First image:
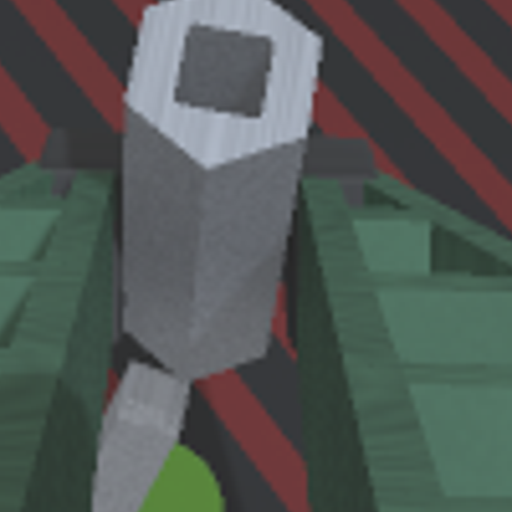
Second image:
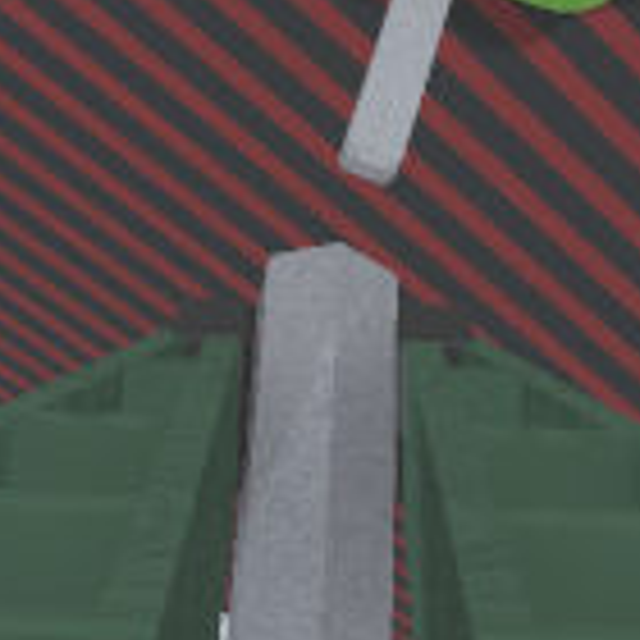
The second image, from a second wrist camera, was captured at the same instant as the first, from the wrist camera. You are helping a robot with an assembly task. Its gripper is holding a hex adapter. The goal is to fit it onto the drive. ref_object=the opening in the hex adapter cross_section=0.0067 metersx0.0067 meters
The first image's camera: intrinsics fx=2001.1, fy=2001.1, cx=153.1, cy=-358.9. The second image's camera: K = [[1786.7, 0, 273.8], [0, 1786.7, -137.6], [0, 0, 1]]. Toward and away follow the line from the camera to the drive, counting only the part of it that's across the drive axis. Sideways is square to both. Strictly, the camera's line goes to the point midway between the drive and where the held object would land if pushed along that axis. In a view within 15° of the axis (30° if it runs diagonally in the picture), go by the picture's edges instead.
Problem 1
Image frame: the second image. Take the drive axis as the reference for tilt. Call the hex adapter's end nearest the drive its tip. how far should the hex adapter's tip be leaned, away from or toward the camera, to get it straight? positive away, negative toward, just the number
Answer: -15.0°
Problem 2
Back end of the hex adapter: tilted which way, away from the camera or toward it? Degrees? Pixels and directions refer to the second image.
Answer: Toward the camera, 15.0°
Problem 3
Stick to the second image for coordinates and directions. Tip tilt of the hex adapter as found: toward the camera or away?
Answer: As found, the tip is tilted 15.0° away from the camera.
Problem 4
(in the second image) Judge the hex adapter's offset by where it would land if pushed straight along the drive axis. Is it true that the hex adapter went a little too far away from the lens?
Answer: Yes
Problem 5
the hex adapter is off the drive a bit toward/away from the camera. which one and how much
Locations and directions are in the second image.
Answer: away, 2.0 mm
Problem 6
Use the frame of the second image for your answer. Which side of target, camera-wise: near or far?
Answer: Far.
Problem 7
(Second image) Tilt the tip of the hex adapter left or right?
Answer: Right
